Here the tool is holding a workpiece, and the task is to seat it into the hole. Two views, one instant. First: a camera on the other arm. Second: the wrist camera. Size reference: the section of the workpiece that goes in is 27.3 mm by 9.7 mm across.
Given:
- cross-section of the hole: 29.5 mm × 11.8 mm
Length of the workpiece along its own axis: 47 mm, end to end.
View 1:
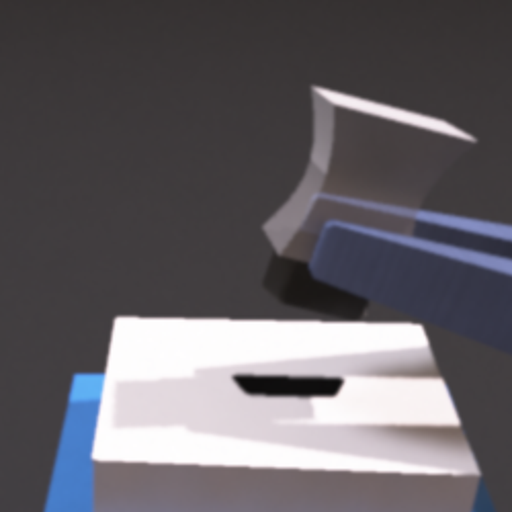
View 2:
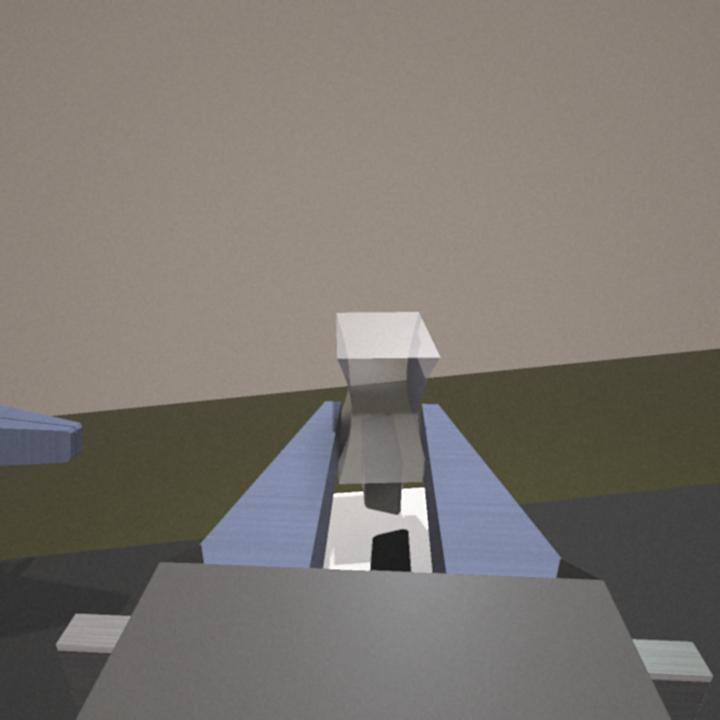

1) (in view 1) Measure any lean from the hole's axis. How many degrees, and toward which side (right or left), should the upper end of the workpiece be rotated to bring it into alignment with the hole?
14° to the left
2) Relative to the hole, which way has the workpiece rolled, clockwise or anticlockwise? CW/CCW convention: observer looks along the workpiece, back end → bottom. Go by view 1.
Anticlockwise
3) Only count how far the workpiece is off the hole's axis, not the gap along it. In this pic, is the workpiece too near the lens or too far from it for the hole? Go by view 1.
Too near
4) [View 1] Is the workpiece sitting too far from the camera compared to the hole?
No
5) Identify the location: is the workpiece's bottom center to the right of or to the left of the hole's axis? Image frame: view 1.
Right
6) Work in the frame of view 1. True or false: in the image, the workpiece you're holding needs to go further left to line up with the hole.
True
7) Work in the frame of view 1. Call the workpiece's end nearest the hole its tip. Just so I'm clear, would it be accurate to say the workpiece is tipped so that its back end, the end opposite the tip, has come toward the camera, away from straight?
No
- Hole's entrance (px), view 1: [289, 386]
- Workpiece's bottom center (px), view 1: [315, 306]
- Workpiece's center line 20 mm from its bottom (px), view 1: [346, 227]
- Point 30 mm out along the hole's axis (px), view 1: [301, 277]
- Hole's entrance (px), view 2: [390, 552]
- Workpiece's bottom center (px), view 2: [379, 484]
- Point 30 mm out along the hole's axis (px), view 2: [381, 456]
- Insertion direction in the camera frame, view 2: [0.10, 0.99, 0.14]
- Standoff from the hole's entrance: 23.0 mm
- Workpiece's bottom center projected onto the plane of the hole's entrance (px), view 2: [386, 559]
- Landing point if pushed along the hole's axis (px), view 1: [305, 389]
